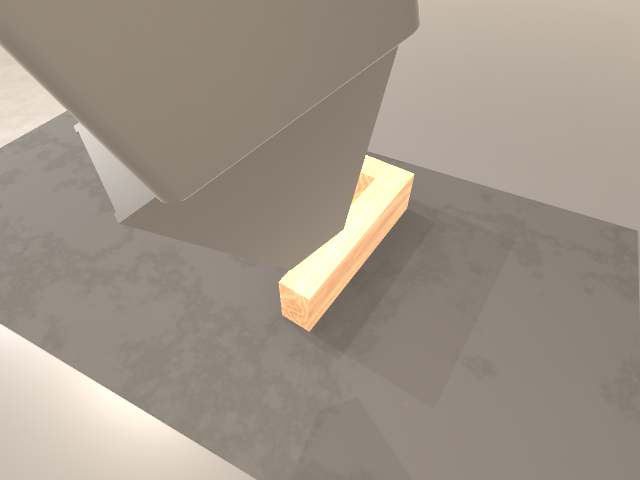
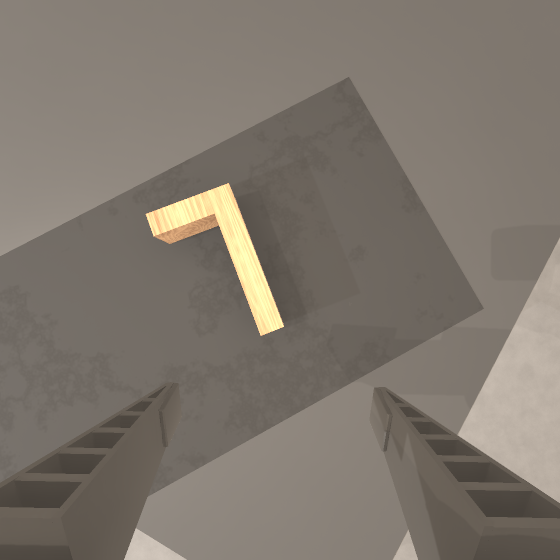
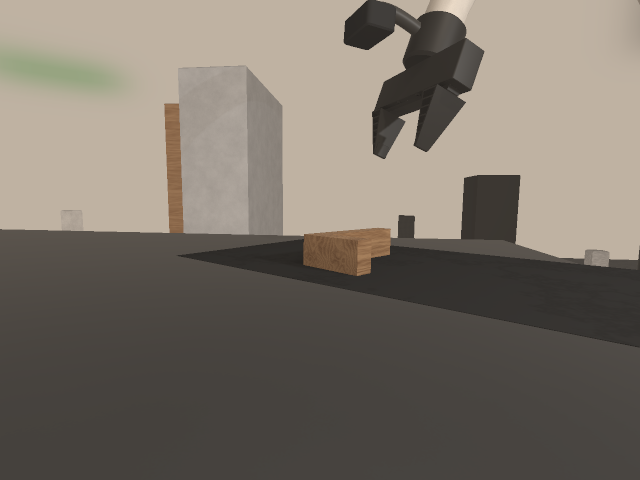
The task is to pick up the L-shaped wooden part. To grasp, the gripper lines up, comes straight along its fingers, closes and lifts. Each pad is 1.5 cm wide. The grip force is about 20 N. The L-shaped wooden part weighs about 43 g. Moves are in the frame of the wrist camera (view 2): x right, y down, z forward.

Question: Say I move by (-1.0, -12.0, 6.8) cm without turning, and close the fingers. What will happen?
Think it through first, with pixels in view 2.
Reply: Open fingertips: (204, 162) and (319, 164)
Their height above the table: 4.8 cm
Way in: clear.
Between the pads: nothing. They close 5.1 cm to the side of it.
Answer: The fingers miss it, and close on air.
